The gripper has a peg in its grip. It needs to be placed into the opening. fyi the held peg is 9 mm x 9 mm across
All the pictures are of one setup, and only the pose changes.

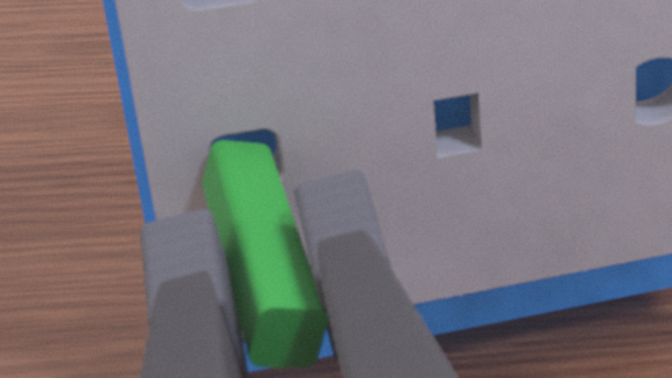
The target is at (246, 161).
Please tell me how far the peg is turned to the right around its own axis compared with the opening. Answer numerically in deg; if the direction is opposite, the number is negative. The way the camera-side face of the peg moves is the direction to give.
+19
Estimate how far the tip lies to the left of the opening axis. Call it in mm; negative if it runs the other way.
+1.6
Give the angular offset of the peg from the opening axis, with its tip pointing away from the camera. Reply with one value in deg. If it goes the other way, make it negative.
+2
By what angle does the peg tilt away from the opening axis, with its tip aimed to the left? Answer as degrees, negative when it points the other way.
+4
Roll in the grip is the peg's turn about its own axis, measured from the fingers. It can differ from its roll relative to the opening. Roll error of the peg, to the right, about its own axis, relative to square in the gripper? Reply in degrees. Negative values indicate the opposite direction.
+24

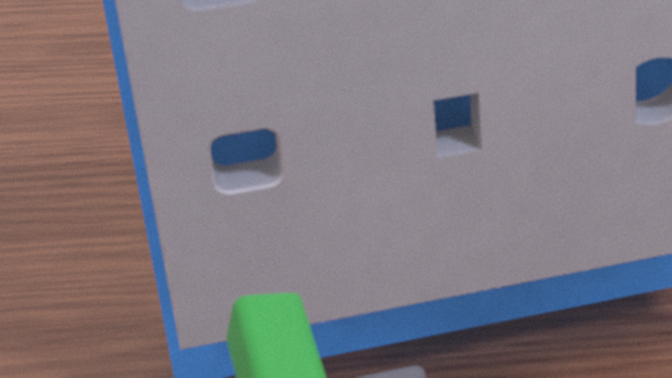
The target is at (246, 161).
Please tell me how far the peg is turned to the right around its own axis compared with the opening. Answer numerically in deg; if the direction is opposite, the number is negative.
+14
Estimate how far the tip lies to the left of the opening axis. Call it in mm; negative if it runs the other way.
+1.7
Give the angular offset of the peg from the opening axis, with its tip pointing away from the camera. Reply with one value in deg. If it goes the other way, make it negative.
-7
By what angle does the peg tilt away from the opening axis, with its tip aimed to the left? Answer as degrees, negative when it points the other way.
+4

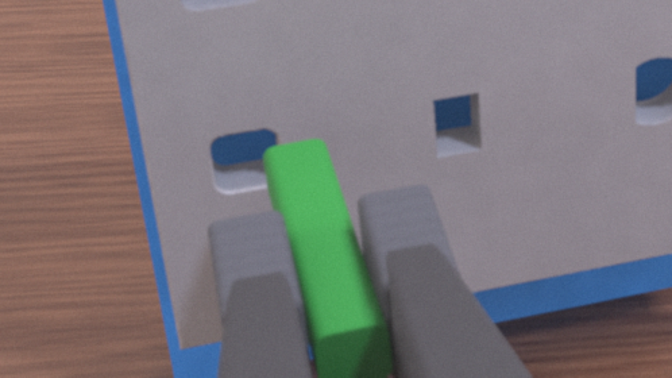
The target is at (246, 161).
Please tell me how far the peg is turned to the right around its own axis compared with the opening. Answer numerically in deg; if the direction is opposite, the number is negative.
0
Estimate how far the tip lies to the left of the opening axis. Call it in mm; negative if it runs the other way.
-6.8
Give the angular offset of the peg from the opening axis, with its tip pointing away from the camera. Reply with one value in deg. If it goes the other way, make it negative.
0
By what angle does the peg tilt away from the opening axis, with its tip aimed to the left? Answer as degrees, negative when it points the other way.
+2
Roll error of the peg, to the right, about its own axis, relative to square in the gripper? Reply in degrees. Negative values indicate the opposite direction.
0

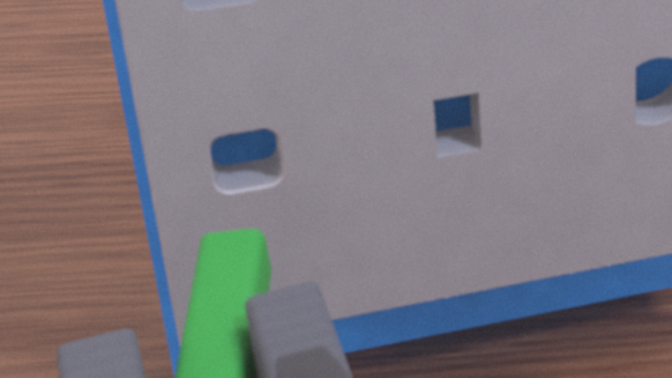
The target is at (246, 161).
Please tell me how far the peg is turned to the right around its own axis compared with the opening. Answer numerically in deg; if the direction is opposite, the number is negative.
-3
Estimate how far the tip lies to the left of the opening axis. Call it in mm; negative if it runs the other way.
+3.8
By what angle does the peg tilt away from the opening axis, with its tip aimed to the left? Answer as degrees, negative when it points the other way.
-11

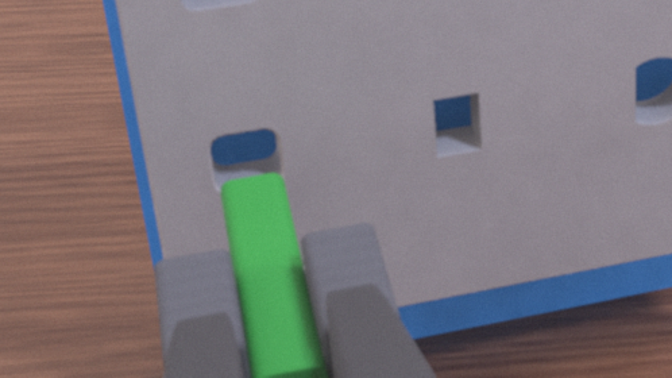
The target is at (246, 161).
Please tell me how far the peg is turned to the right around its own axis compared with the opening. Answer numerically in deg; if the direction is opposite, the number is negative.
0
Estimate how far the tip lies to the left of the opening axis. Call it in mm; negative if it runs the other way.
0.0
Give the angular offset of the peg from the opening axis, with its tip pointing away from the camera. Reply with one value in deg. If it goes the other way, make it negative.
0
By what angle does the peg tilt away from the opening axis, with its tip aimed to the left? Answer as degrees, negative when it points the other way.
0
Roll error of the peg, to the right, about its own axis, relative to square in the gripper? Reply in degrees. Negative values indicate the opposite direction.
0

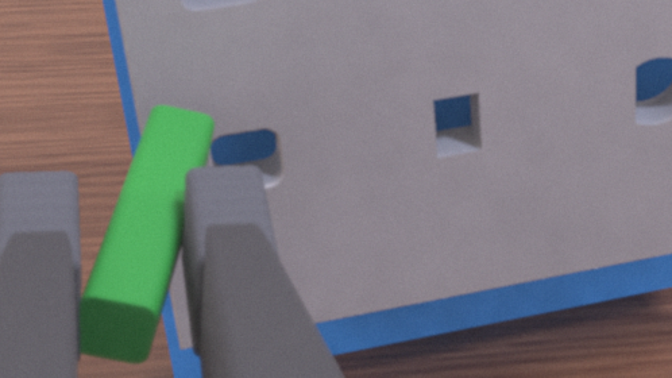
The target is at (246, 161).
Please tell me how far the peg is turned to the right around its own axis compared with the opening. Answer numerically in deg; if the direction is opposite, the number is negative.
+17
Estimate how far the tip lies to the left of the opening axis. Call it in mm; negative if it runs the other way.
+8.8
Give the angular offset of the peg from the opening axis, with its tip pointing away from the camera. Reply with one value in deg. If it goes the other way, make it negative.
+1
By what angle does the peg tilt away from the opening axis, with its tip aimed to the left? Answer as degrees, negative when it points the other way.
-14
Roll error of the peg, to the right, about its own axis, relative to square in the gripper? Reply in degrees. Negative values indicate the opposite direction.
+7

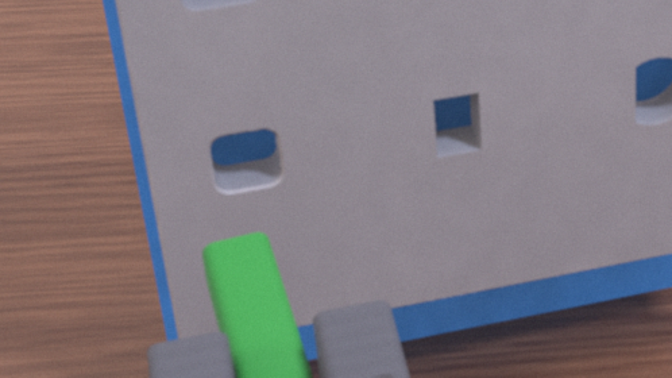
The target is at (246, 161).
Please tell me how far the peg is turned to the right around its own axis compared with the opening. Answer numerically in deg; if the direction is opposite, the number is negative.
0
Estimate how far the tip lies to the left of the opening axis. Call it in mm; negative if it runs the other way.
+3.7
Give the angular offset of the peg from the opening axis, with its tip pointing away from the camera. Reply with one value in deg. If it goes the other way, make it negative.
-5
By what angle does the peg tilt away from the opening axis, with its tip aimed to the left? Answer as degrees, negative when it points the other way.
+4

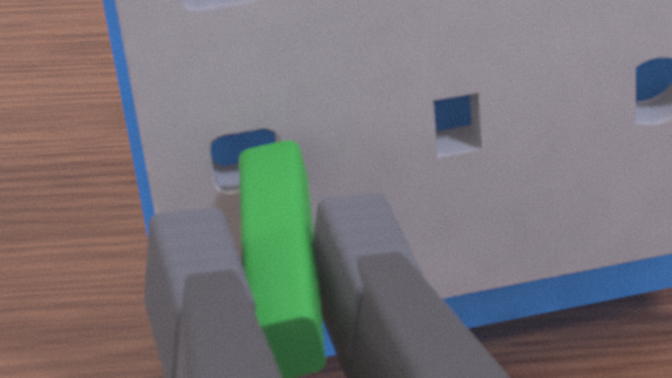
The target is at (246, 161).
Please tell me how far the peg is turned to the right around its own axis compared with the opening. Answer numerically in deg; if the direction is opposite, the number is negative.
-7
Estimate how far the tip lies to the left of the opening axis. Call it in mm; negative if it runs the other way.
-3.6
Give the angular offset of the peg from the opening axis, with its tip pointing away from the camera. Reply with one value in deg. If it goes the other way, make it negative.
+2
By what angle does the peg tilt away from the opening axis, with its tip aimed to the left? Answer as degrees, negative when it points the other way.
-5
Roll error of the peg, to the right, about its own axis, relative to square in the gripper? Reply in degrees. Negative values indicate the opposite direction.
-17
